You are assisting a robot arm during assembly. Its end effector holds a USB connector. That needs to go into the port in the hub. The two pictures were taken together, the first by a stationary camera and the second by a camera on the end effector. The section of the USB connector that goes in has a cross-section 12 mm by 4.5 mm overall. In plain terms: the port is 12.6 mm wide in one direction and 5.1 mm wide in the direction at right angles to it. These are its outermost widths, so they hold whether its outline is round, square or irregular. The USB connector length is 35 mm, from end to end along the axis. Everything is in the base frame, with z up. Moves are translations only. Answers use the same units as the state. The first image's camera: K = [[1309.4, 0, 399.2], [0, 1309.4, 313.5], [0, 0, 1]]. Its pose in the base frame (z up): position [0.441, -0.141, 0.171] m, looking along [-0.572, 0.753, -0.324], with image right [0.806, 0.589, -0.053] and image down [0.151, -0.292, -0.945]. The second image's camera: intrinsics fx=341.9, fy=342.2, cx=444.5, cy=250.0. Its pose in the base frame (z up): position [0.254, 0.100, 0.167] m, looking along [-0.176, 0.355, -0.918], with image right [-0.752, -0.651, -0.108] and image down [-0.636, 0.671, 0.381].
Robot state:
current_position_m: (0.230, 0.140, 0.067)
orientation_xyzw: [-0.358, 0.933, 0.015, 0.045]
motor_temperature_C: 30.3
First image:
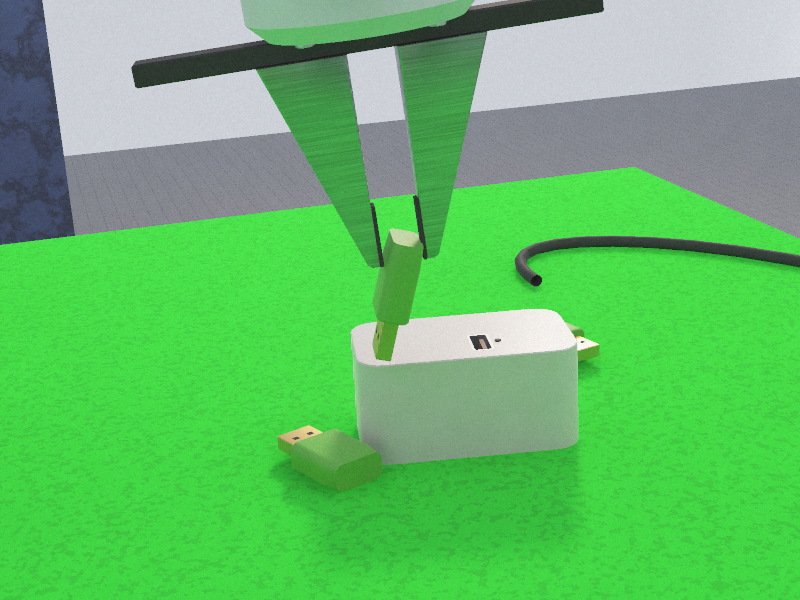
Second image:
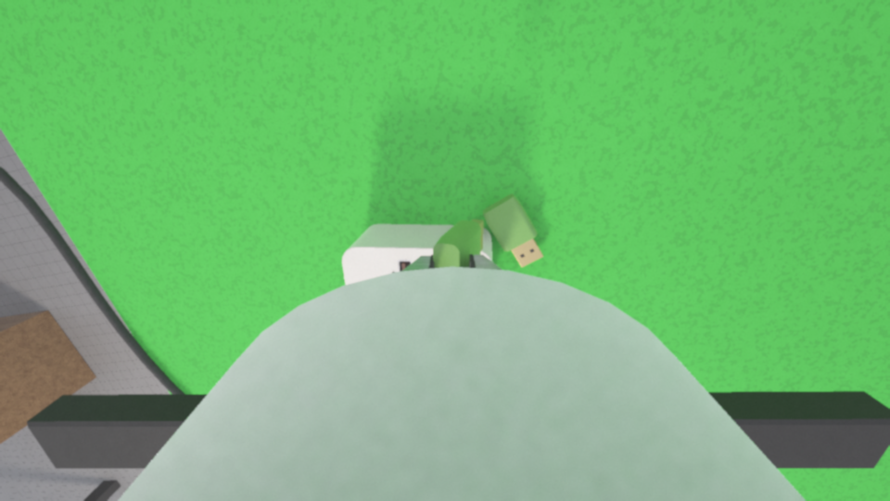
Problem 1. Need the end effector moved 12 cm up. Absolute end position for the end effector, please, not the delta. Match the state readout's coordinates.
(0.230, 0.140, 0.187)

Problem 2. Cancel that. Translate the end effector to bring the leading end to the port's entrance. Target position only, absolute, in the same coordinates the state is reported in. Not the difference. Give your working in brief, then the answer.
Now at (0.230, 0.140, 0.067)
Move by (0.009, 0.038, -0.008)
x: 0.230 + 0.009 = 0.239
y: 0.140 + 0.038 = 0.178
z: 0.067 - 0.008 = 0.059
Final answer: (0.239, 0.178, 0.059)

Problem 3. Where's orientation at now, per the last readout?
[-0.358, 0.933, 0.015, 0.045]
